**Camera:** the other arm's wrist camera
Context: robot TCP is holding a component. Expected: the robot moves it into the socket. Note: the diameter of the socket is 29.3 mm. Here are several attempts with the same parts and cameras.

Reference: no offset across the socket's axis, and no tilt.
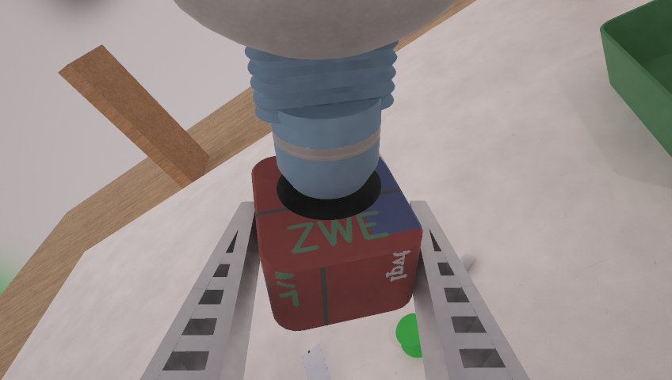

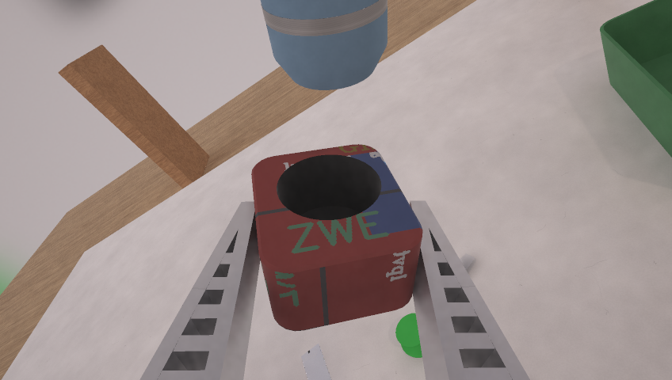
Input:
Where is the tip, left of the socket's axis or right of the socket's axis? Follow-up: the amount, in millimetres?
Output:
right, 2.1 mm

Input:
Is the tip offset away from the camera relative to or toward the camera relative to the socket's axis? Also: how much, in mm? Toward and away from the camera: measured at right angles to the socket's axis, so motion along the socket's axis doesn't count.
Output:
away, 7.7 mm

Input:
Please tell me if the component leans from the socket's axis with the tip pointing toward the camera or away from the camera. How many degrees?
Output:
away, 6.4°
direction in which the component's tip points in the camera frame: [0.10, 0.69, 0.71]
